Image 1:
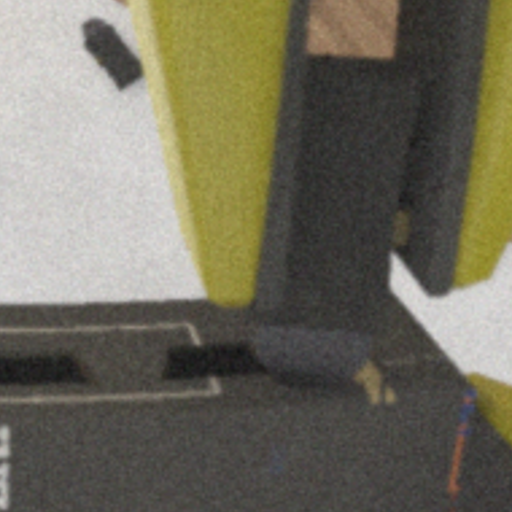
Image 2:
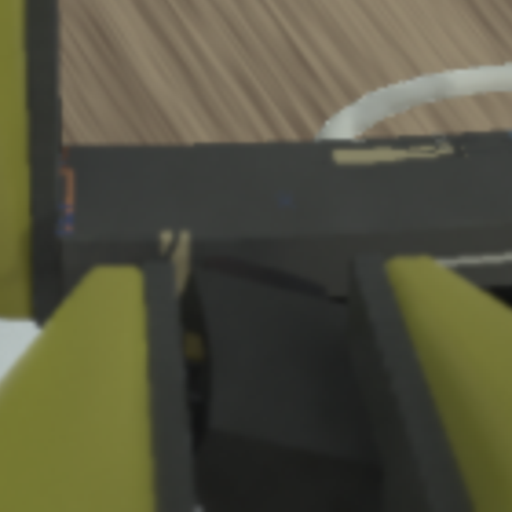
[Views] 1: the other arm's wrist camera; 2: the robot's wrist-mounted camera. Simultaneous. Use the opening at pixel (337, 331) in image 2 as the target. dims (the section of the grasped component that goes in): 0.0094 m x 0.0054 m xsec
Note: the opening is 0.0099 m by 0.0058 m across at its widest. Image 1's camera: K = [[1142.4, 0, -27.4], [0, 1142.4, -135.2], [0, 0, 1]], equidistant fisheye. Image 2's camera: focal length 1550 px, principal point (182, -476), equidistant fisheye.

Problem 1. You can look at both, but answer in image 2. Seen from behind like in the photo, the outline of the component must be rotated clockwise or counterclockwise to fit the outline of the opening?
counterclockwise
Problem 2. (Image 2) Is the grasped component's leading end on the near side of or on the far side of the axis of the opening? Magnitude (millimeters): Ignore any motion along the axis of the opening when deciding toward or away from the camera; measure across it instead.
Near side, 7 mm
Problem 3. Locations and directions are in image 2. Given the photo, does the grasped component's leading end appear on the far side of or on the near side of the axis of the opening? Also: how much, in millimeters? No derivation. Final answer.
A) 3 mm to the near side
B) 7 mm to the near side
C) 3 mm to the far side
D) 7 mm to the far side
B
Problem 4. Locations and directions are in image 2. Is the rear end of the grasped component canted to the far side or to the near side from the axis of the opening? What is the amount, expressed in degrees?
Near side, 4°
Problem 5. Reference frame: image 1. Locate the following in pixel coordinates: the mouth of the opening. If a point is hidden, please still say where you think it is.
(216, 360)
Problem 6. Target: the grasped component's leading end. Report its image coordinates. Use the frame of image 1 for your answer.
(308, 378)
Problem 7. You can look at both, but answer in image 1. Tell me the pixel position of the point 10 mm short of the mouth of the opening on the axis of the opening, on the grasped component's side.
(224, 260)
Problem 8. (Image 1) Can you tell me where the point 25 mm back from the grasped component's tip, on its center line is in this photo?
(341, 110)
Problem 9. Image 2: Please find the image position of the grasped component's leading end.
(250, 280)
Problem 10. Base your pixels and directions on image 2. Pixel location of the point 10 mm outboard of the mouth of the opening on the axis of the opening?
(356, 402)
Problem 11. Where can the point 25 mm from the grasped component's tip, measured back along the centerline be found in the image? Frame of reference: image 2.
(282, 456)
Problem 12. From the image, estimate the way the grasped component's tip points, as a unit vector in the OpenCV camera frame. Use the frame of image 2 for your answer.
[-0.04, 0.01, 1.00]
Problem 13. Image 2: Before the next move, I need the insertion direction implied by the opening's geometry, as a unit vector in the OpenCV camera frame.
[-0.05, -0.06, 1.00]
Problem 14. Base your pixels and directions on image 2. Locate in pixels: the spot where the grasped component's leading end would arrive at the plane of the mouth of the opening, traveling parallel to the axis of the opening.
(249, 276)
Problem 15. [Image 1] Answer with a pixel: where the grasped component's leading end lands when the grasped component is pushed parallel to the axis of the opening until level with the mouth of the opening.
(308, 383)
